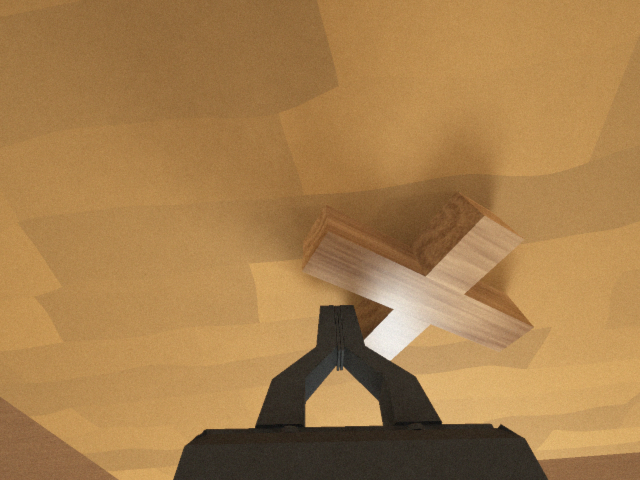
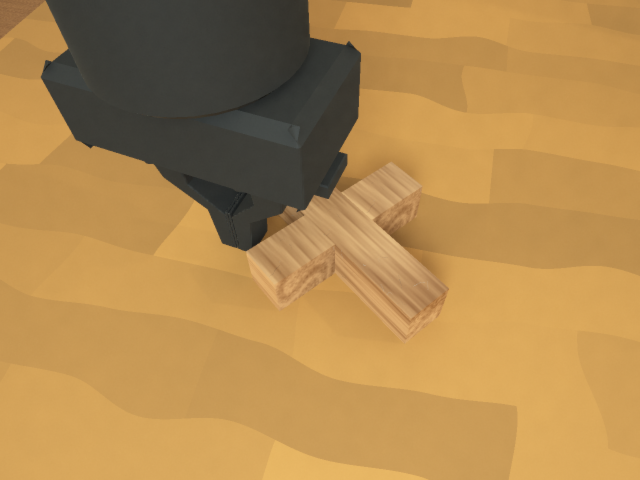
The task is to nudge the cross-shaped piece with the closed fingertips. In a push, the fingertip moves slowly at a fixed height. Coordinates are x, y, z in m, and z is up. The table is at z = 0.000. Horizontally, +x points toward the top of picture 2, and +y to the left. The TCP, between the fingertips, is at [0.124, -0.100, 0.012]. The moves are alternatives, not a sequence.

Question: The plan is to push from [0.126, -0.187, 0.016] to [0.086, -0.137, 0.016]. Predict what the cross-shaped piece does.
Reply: It slides, and turns clockwise by about 45° (seen from above).

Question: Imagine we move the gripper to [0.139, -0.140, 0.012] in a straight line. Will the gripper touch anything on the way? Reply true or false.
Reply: true

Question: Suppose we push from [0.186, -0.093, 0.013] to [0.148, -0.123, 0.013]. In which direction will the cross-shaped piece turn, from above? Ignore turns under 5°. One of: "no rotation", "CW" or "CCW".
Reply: no rotation

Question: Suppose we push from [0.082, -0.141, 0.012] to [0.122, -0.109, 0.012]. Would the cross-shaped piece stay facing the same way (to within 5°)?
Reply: No

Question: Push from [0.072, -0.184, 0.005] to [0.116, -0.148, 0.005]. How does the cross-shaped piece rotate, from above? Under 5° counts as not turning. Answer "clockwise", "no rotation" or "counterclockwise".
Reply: no rotation

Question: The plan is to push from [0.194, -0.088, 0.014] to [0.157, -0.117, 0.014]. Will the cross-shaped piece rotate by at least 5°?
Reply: No.
